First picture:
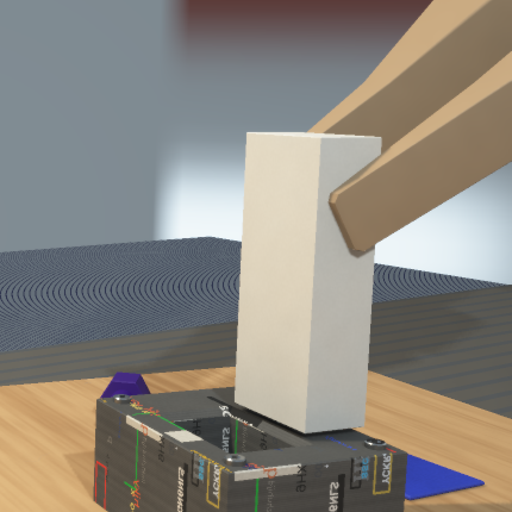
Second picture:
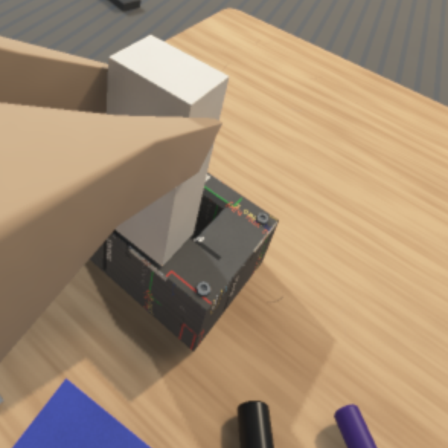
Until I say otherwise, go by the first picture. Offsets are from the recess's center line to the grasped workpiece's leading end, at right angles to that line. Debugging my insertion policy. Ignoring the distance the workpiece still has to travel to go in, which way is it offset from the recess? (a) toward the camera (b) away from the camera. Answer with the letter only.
b

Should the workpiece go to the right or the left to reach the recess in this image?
The left
